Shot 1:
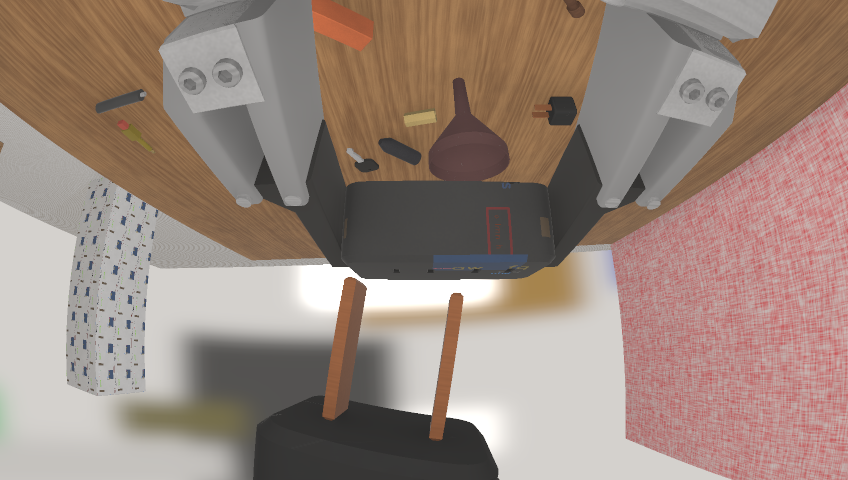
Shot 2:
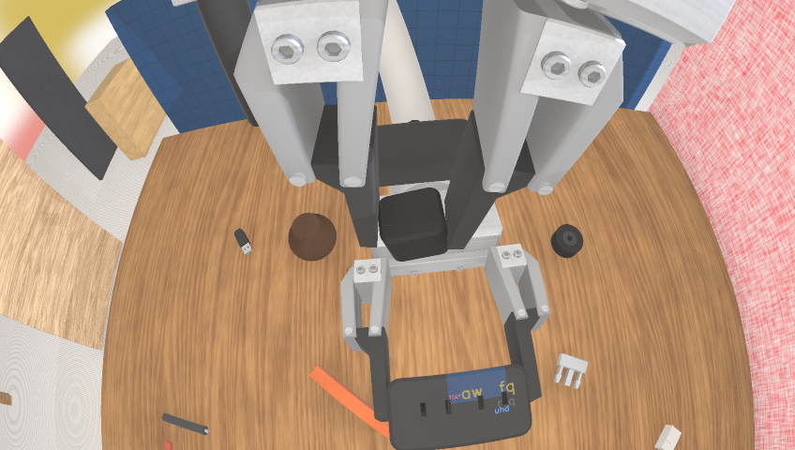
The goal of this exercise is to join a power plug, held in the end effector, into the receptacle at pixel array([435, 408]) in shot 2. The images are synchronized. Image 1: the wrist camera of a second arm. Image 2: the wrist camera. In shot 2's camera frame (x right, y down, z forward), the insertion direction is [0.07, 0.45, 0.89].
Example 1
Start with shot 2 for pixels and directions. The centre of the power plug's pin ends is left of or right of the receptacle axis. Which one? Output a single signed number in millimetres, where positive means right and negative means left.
-4.2
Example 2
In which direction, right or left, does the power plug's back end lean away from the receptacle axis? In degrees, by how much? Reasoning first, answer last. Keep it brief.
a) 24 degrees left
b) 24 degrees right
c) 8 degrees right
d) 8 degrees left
Tip at (424, 250)
30 mm back along its center line: (414, 225)
If it were straight, that would be at (424, 224)
The difference has a component of 10.2 px left
At about 2.32 px/mm, that's 10.2 / 2.32 = 4.4 mm
Its back end leans asin(4.4 / 30) = 8° that way, so its tip points right
So: d
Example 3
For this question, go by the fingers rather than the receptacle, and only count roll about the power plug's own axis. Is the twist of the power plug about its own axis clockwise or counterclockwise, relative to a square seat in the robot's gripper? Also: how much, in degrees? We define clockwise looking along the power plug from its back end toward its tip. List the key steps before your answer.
Across its tip, its midline runs from (411, 253) to (438, 248)
Square in the fingers, that would run from (411, 251) to (438, 249)
So it's rolled about 8° counterclockwise
So: Counterclockwise, 8 degrees
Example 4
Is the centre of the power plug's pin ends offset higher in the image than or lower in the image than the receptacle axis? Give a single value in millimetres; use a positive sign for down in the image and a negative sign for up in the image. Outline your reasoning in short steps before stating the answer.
Tip at (424, 250), receptacle at (435, 408)
Gap along the axis ≈ 16.7 mm
Pushed straight in, it lands at (424, 261)
Its miss has a component of 149.3 px up in the image
Scale that way ≈ 1.85 px/mm
Offset = 149.3 / 1.85 = 80.7 mm
So: -80.7
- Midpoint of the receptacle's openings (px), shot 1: (413, 271)
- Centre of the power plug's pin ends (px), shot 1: (405, 288)
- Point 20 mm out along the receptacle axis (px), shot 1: (413, 325)
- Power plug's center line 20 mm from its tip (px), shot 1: (381, 442)
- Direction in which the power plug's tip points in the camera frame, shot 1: [0.15, -0.95, 0.26]
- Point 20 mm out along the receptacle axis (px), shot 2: (437, 412)
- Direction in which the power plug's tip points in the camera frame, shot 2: [0.22, 0.43, 0.88]
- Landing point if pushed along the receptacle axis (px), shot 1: (407, 167)
